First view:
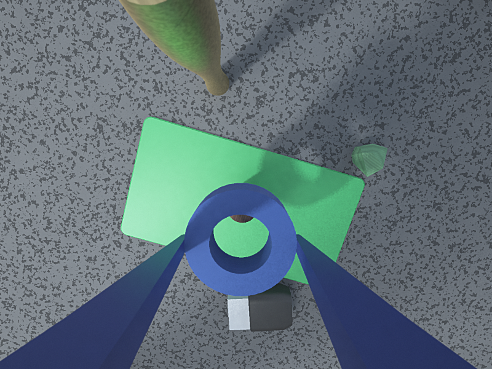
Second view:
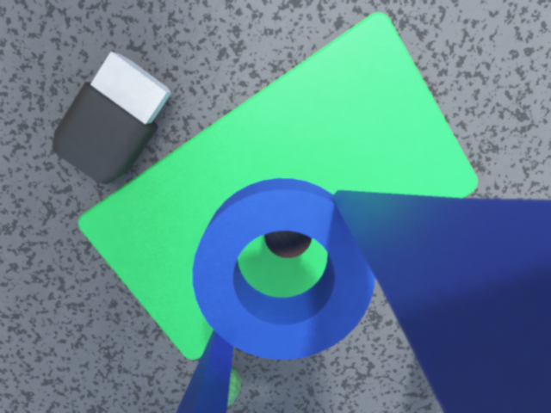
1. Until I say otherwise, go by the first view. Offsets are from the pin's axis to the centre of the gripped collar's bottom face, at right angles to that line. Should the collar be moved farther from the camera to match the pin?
No
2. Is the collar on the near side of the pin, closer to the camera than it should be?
No
